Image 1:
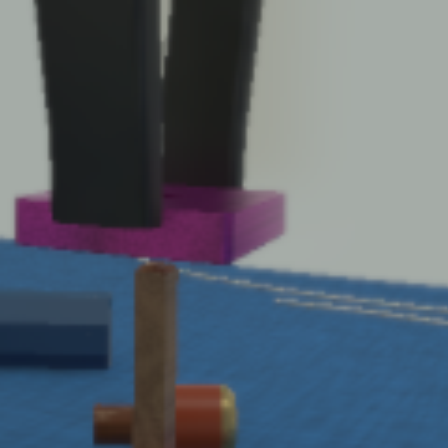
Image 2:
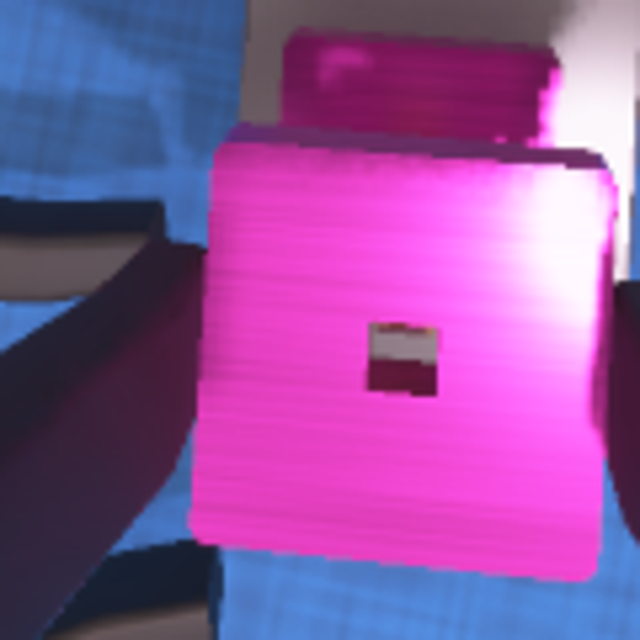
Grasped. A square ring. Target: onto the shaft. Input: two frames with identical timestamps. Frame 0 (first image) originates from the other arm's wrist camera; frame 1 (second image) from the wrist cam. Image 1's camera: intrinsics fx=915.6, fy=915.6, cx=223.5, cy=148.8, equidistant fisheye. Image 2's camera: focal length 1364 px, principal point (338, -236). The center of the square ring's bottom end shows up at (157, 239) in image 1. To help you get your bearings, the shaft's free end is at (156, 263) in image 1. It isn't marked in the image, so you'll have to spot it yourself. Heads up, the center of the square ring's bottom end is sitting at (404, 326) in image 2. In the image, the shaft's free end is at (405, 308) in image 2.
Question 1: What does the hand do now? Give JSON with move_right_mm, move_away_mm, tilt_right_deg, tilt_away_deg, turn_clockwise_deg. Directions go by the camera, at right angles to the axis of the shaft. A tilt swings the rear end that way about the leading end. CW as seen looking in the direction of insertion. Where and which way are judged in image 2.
{"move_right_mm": 0.0, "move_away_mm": -0.1, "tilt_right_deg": 0, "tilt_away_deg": 0, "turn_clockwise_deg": 0}
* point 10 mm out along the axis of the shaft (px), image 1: (157, 213)
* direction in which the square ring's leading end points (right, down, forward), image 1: [-0.03, 1.00, 0.05]
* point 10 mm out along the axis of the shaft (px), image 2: (403, 343)
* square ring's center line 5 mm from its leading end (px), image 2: (403, 344)
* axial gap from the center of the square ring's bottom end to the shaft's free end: 4.9 mm
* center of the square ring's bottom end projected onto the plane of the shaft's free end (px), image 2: (405, 309)
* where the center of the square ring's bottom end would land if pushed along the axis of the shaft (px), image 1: (157, 263)
